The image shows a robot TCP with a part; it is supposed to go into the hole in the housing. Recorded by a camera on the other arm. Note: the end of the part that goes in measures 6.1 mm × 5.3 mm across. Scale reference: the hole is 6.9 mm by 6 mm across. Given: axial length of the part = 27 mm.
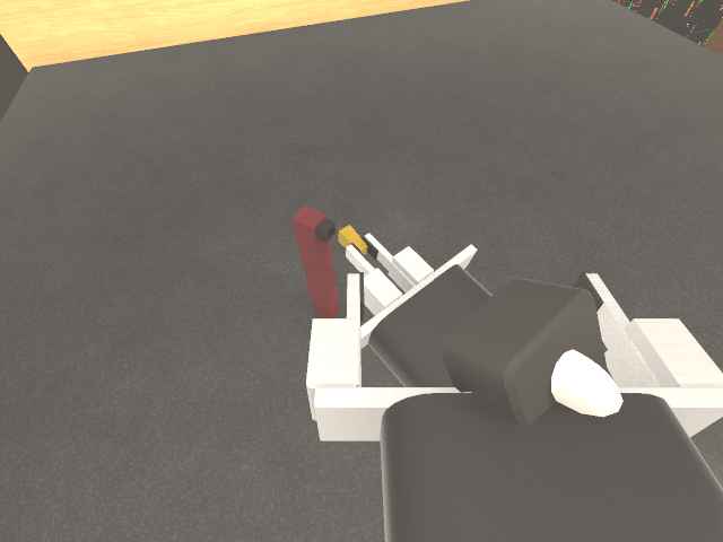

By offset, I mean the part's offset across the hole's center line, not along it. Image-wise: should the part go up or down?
Down
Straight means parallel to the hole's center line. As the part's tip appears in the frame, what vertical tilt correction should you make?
Tip tilted down
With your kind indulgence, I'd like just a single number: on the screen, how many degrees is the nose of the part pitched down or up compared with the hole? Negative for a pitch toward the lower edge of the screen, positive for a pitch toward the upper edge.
+19.6°
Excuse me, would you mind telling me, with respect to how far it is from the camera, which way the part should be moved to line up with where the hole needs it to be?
Nearer the camera
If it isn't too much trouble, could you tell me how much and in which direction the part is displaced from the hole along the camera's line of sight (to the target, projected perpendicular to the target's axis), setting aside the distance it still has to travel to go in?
4.0 mm away from the camera
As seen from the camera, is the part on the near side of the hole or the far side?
far
